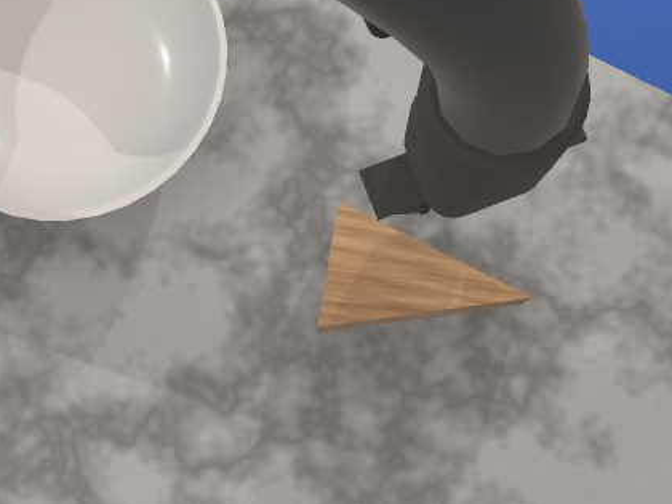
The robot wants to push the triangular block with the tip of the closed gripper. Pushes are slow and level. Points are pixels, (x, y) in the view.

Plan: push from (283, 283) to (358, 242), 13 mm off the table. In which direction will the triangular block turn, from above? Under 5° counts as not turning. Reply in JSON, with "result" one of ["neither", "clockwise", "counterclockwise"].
{"result": "clockwise"}

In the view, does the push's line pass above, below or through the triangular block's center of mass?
Above it

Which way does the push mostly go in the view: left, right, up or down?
right
